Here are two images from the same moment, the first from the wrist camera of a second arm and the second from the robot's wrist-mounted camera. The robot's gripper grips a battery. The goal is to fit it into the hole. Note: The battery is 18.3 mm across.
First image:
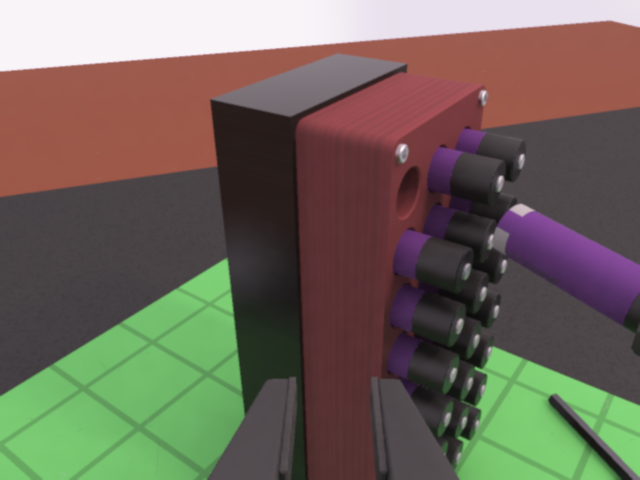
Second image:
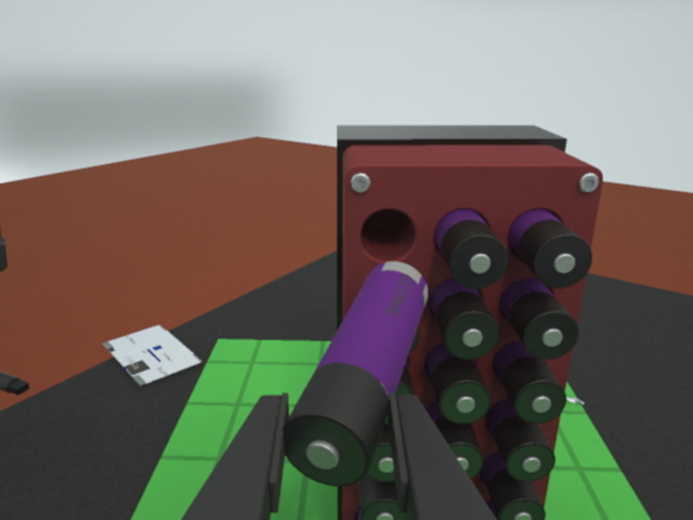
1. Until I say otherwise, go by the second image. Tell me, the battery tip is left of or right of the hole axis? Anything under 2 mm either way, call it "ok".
ok

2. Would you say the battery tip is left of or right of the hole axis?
left

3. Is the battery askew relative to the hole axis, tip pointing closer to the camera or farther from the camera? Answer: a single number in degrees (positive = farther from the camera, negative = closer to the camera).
0

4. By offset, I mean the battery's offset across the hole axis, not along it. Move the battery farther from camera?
No

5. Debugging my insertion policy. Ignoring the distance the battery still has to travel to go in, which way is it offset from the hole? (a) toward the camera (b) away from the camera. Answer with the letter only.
b
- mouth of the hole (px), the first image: [409, 193]
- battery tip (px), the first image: [508, 227]
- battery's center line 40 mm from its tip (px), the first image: [614, 286]
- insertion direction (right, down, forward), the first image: [-0.84, -0.27, 0.48]
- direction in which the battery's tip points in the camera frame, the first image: [-0.62, -0.46, 0.63]
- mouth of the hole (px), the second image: [388, 236]
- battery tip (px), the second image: [396, 289]
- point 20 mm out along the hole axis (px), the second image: [393, 256]
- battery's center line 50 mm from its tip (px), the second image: [346, 401]
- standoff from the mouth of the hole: 39.4 mm
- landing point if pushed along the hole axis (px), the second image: [385, 243]
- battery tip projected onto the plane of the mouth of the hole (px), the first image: [407, 199]

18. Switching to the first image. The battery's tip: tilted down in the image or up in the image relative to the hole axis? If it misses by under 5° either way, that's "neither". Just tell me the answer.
up

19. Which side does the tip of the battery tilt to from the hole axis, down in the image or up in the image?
up
